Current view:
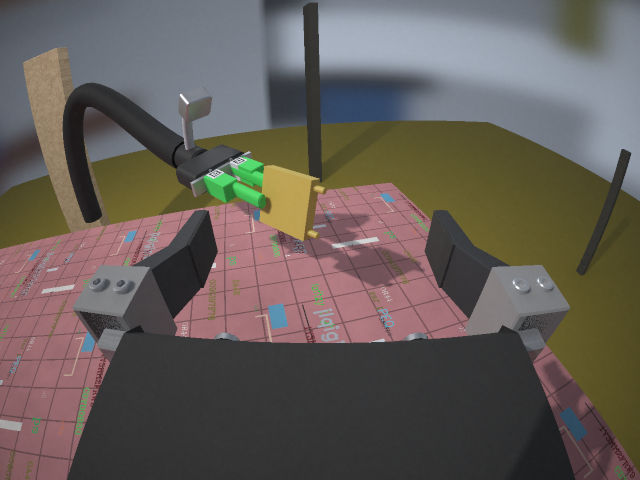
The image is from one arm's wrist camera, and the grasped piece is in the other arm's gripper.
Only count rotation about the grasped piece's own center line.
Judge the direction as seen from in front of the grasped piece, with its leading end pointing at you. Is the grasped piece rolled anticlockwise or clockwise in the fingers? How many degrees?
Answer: clockwise, 19.7 deg

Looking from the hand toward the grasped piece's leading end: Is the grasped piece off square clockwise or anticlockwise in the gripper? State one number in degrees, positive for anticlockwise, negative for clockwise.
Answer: 19.7

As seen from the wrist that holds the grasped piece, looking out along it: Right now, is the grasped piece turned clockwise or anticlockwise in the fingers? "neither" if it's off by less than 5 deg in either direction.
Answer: anticlockwise
